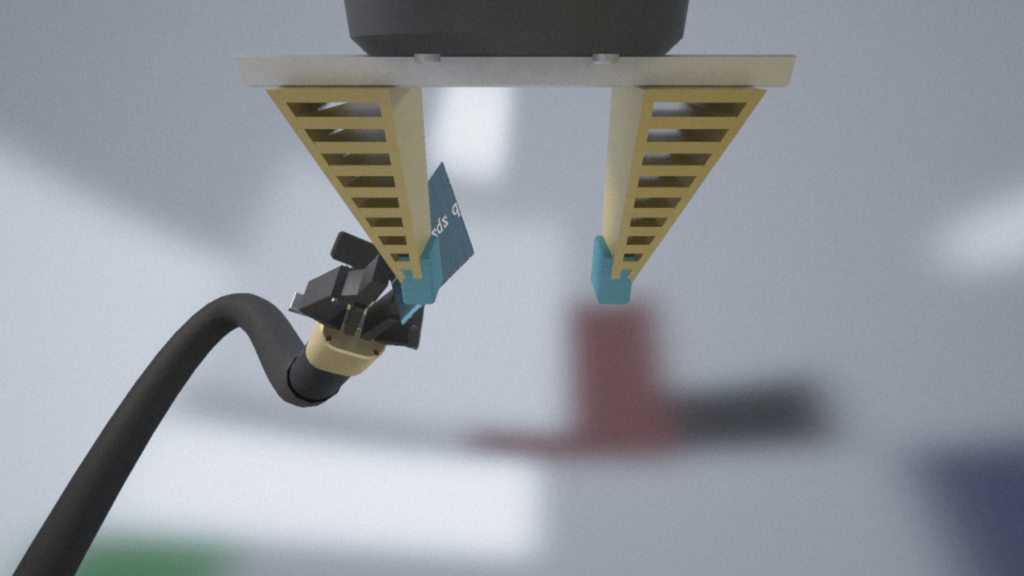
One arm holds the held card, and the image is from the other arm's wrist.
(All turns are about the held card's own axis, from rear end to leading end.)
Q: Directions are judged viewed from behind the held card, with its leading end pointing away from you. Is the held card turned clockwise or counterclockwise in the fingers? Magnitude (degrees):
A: Clockwise, 26°
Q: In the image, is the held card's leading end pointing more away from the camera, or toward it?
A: Toward
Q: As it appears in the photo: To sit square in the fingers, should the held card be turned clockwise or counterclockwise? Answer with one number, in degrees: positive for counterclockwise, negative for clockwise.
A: -26
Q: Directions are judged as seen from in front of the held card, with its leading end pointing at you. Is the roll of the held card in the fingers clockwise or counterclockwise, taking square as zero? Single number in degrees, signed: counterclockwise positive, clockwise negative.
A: 26
